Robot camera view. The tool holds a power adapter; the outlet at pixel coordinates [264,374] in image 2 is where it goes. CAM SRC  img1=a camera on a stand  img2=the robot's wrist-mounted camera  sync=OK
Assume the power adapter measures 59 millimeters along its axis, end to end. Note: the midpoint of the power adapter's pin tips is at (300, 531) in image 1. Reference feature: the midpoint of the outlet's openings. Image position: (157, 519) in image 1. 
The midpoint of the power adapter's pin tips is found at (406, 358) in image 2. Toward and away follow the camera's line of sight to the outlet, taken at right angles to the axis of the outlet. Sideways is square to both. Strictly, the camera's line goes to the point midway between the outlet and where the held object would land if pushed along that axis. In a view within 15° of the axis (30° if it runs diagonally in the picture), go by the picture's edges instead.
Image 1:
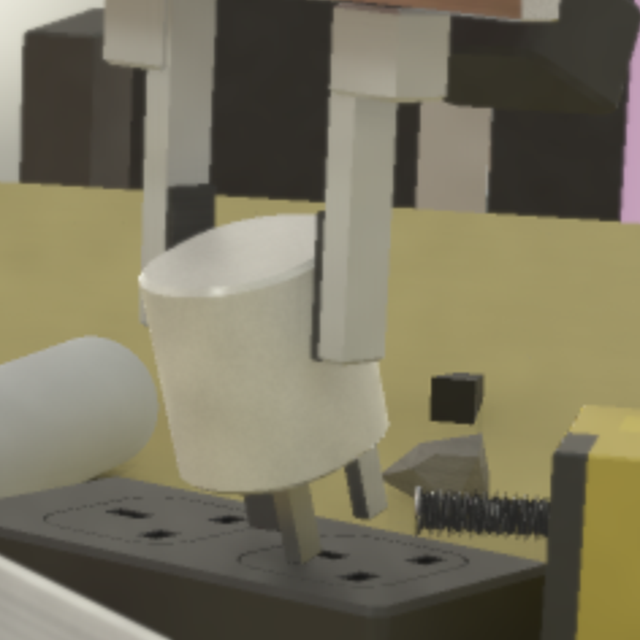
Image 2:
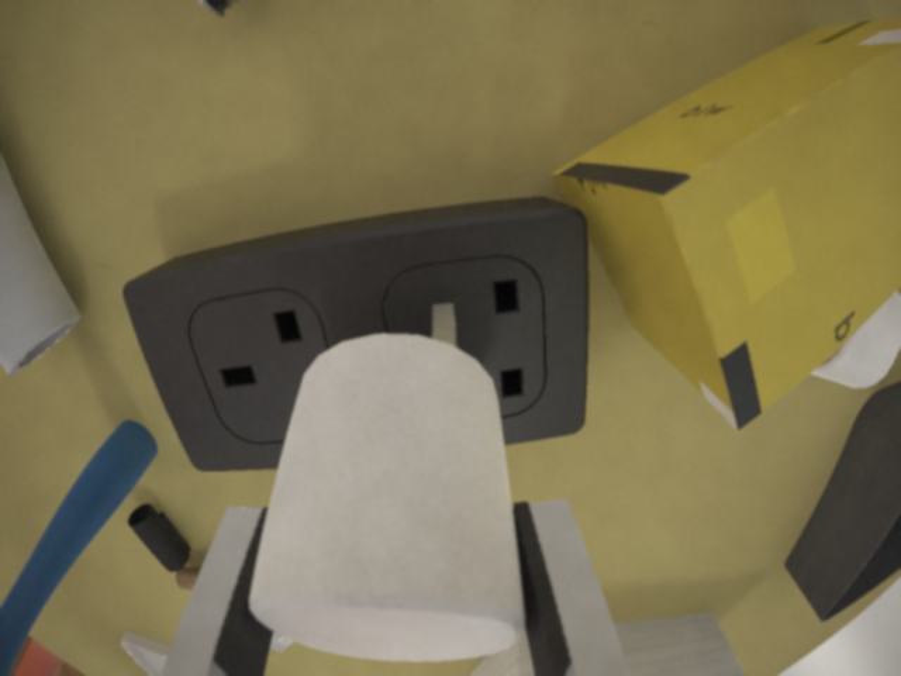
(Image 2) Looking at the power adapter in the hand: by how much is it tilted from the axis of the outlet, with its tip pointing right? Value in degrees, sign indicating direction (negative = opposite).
-6
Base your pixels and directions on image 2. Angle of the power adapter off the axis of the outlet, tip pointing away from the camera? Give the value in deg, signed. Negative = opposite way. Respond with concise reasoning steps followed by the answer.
Tip at (406, 358)
50 mm back along its center line: (394, 584)
If it were straight, that would be at (396, 536)
The difference has a component of 60.7 px farther from the camera
At about 4.63 px/mm, that's 60.7 / 4.63 = 13.1 mm
Its back end leans asin(13.1 / 50) = 15° that way, so its tip points closer to the camera
So: -15
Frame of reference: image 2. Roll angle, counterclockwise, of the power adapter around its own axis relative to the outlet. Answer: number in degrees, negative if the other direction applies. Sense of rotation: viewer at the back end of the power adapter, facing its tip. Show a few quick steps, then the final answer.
Across its tip, its midline runs from (356, 363) to (458, 354)
Matched to the outlet, that would run from (356, 363) to (458, 353)
So it's rolled about 1° clockwise
So: -1
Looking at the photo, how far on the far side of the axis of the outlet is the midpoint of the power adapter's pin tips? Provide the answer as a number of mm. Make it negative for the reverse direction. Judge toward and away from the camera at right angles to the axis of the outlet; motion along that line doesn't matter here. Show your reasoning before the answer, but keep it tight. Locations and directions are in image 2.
Image 2: tip at (406, 358), outlet at (264, 374)
Image 1: tip at (300, 531), outlet at (157, 519)
Let g be the gap along the axis, d the offset away from image 2's camera, and s the offset to the right in image 2
s ≈ 29.6 mm
In image 2 it looks -20.1 mm out along the axis: 0.57 g + 0.8 d - 0.19 s = -20.1
In image 1 it looks -1.3 mm out along the axis: 0.98 g - 0.06 d - 0.2 s = -1.3
Solving: g = 3.5 mm, d = -20.6 mm
So: -20.6
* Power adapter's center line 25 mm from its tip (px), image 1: (278, 415)
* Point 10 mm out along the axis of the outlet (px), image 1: (159, 471)
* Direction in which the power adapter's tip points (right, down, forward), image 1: [0.13, 0.90, 0.41]
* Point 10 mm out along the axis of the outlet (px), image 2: (250, 395)
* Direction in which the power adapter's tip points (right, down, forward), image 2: [-0.03, -0.64, 0.77]
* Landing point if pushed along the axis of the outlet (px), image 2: (407, 352)
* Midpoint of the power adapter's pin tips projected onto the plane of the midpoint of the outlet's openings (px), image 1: (300, 547)
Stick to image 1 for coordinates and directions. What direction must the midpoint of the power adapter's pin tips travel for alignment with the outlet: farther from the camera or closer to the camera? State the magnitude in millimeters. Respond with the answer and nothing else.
21.6 mm farther
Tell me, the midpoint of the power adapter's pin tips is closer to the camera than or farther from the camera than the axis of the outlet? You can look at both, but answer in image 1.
Closer
